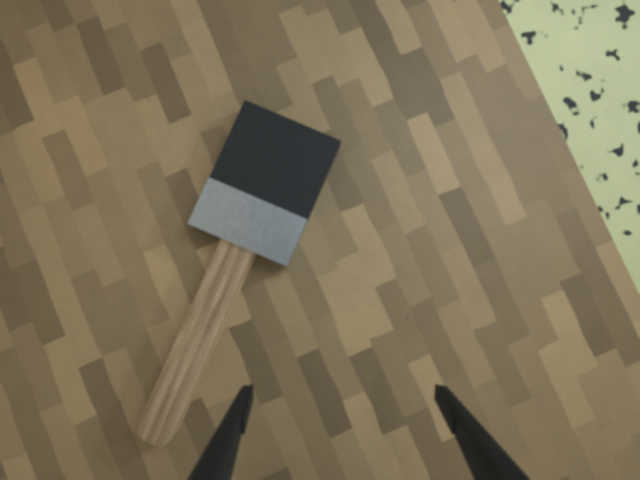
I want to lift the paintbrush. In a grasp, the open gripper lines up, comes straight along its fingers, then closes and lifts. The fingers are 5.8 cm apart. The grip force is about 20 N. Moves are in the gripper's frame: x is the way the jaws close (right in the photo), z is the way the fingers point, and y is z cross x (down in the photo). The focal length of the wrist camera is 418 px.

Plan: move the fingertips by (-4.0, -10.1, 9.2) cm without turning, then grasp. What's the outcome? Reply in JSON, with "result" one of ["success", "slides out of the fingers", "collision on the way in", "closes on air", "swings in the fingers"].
{"result": "closes on air"}

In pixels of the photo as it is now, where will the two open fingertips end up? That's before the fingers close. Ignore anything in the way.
(194, 100) and (312, 101)
